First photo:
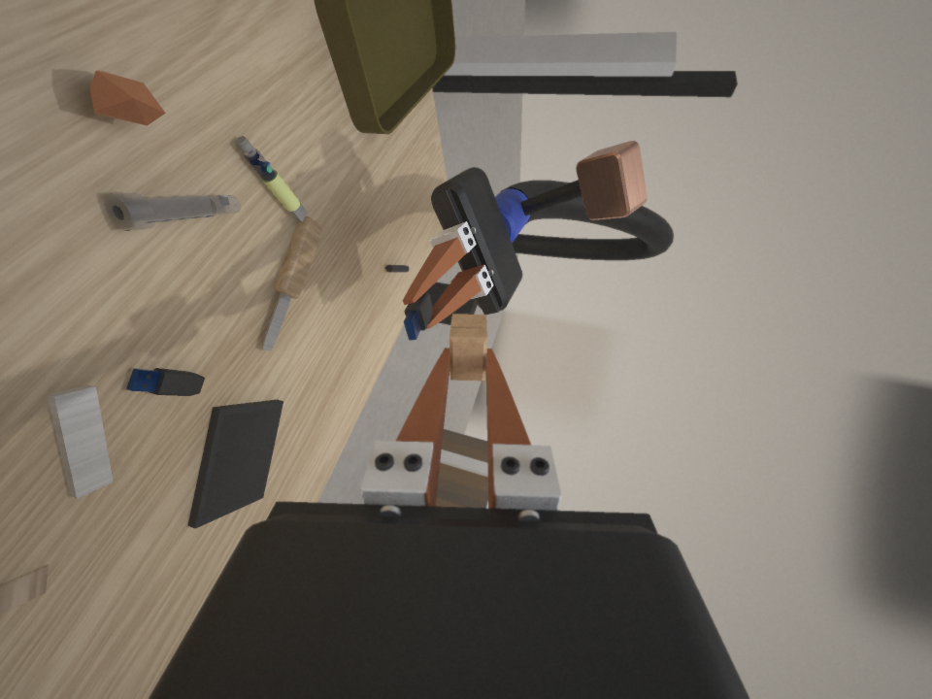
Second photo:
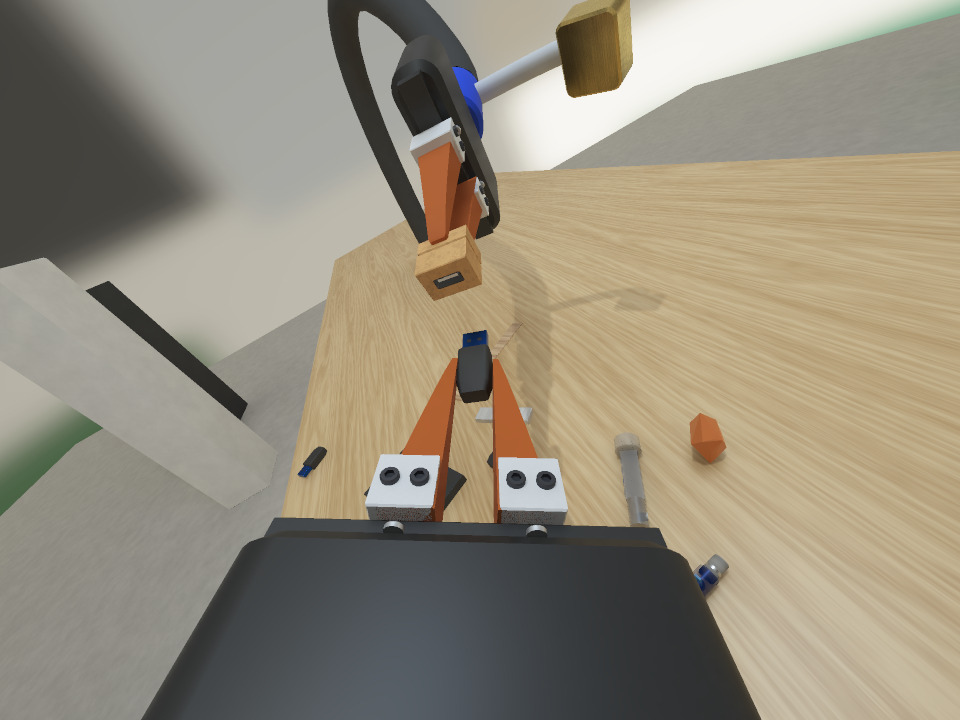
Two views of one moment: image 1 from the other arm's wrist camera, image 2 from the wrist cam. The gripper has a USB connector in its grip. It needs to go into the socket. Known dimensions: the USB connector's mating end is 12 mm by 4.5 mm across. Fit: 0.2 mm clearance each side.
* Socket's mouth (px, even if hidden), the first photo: [469, 335]
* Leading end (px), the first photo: [409, 330]
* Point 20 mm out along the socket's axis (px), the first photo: [470, 317]
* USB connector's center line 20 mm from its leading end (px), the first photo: [418, 313]
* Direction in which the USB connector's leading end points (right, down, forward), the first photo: [-0.11, 0.54, -0.83]
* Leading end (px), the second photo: [475, 334]
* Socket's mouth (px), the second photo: [448, 280]
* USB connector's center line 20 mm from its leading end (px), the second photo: [475, 365]
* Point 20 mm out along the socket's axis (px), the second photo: [447, 313]
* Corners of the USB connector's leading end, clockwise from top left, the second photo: [462, 333], [486, 329], [488, 335], [465, 339]
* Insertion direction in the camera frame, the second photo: [-0.02, -0.80, 0.60]
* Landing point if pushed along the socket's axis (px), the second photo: [475, 326]
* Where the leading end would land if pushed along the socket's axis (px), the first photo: [408, 336]
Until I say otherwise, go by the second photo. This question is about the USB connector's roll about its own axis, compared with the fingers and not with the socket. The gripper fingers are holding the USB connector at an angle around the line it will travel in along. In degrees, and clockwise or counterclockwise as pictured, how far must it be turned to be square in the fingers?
15 degrees, clockwise
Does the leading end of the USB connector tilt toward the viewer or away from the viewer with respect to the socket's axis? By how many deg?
4° away
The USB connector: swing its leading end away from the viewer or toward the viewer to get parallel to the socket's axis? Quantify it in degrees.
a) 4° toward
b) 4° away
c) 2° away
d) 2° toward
a
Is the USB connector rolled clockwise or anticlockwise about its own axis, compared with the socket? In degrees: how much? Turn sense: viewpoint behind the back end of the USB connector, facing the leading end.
9° clockwise
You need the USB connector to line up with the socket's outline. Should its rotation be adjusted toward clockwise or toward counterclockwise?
It should be adjusted toward counterclockwise.
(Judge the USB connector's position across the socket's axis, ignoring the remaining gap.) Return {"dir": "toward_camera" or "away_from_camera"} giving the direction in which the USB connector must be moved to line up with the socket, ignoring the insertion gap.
{"dir": "toward_camera"}
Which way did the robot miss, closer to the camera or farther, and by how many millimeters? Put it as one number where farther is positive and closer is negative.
+29.2 mm
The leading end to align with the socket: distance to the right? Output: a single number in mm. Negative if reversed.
-12.8
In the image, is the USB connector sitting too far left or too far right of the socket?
Right
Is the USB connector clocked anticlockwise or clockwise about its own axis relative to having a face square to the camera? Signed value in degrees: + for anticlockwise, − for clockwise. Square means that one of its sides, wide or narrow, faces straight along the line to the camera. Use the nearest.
16
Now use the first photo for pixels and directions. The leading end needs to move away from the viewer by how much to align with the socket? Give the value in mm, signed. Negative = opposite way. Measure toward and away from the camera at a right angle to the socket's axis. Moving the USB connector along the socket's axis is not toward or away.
-7.9
